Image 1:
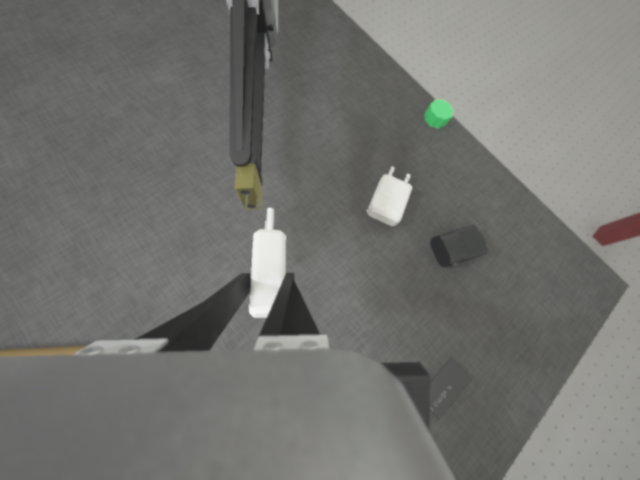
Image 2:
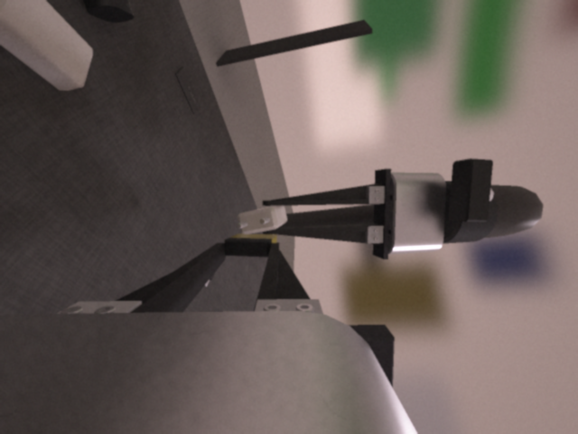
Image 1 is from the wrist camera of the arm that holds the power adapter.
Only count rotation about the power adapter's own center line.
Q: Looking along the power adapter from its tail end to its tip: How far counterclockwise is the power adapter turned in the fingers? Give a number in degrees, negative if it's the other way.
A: -12

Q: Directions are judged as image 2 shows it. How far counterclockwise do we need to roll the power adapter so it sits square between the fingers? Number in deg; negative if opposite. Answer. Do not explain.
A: -12

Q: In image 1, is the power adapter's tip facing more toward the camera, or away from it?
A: Away

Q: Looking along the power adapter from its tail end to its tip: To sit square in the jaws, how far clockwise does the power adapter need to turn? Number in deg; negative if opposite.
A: -12
